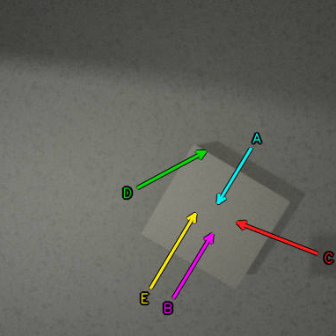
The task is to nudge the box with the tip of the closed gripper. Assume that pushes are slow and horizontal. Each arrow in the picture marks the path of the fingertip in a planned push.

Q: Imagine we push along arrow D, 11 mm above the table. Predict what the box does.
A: It slides, and turns clockwise by about 25° (seen from above).

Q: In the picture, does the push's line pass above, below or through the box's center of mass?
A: Above it

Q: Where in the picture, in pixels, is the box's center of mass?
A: [213, 214]

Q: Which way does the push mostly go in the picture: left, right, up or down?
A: right

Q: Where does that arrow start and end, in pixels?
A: From [138, 187] to [204, 151]
